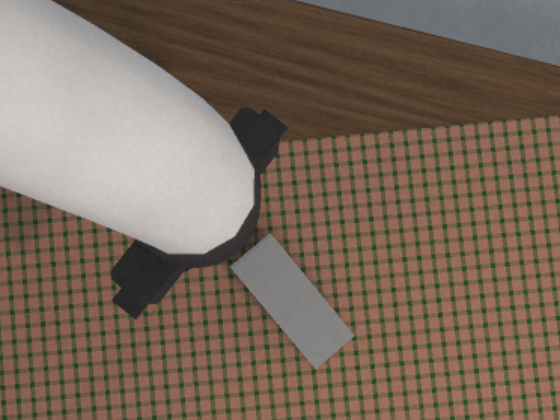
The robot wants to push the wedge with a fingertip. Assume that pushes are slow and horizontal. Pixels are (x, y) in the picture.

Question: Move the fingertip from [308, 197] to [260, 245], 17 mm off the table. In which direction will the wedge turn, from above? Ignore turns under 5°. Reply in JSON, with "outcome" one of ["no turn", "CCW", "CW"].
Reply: {"outcome": "CCW"}
